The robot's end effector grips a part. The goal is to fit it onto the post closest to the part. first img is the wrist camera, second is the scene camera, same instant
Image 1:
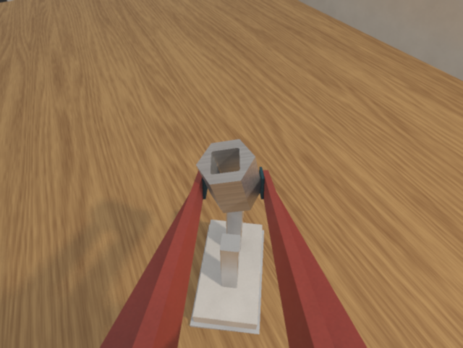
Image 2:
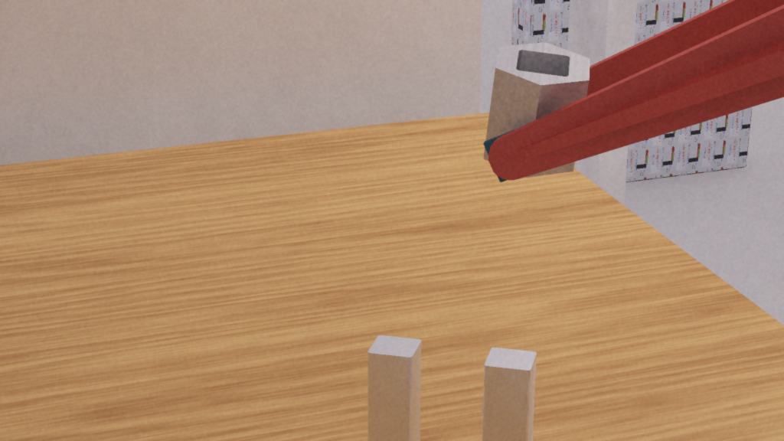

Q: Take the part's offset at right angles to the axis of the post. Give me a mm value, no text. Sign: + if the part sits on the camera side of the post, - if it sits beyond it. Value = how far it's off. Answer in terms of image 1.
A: 2.6
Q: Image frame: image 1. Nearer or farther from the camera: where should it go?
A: farther
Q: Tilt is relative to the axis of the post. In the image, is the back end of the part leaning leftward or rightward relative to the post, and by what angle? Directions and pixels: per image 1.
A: Leftward, 12°
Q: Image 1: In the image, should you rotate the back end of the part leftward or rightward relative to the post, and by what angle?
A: Rightward, 12°
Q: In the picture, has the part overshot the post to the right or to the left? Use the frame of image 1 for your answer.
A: It has overshot to the right.
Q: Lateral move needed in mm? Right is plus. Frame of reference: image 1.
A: -2.9 mm
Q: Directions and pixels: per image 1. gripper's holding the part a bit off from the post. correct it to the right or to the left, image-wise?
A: to the left
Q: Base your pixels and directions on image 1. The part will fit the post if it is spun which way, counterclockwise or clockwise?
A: clockwise
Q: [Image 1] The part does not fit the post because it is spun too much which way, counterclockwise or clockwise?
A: counterclockwise
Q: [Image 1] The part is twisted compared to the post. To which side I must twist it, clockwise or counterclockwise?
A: Clockwise
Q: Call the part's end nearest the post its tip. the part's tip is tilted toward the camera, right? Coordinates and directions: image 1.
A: no
